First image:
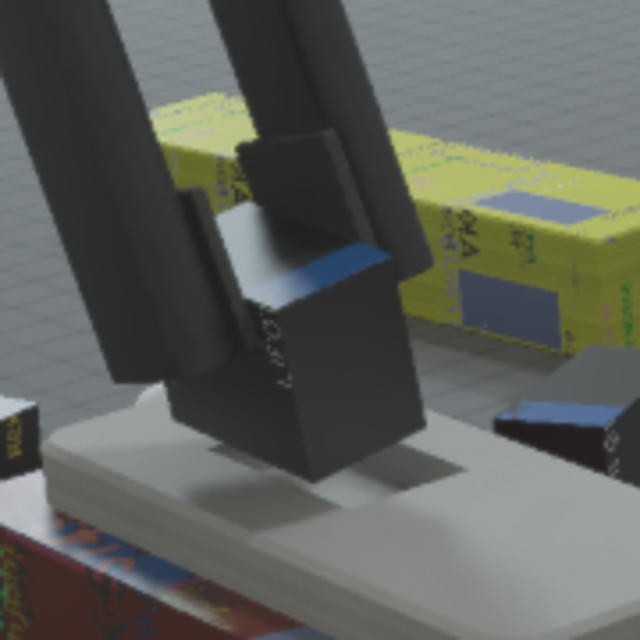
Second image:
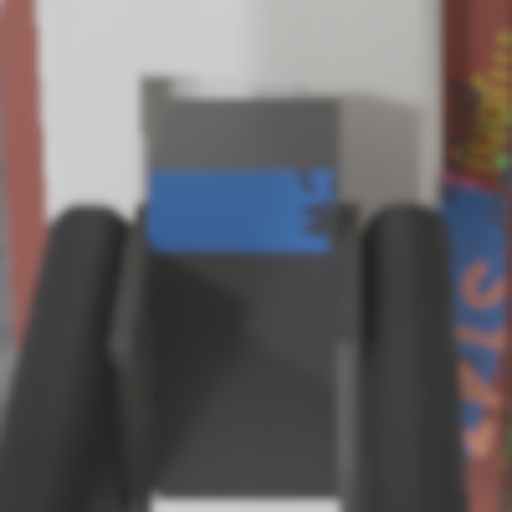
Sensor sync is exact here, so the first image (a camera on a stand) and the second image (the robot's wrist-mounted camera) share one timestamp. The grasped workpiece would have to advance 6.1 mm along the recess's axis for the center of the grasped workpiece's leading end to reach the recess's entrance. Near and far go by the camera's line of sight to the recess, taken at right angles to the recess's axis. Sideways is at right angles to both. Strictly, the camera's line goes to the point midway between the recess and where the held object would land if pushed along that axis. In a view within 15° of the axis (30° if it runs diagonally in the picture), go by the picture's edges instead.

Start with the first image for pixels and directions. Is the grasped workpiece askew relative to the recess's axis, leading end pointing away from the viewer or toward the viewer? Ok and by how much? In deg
6° away

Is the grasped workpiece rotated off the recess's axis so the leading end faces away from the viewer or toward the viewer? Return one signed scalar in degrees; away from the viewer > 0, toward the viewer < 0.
6

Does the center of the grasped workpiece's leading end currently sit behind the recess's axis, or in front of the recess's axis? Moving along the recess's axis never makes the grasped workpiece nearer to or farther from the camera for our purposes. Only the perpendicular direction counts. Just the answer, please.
in front

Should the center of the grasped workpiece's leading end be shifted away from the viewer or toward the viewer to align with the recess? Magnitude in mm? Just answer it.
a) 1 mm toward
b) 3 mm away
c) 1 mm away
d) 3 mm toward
b

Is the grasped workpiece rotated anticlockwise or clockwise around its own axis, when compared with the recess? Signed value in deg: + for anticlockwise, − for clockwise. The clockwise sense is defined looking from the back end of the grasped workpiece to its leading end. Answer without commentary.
0

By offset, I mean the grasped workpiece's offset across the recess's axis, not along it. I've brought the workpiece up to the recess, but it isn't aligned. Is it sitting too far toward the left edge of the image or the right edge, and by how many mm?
The left edge, 4 mm

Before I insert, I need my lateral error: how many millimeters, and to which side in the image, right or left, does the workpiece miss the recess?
4 mm, left
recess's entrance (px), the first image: (336, 459)
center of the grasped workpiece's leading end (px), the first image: (298, 424)
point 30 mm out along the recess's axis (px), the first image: (317, 230)
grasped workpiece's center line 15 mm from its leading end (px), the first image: (274, 315)
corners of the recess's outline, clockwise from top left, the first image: (205, 448), (323, 412), (470, 469), (349, 509)
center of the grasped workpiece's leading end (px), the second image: (259, 248)
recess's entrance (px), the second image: (223, 225)
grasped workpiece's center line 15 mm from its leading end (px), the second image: (251, 304)
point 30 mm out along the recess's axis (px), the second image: (150, 344)
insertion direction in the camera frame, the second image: [0.16, -0.28, 0.95]
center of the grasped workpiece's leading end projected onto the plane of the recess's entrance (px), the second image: (270, 227)
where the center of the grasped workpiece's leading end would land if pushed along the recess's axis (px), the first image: (302, 470)
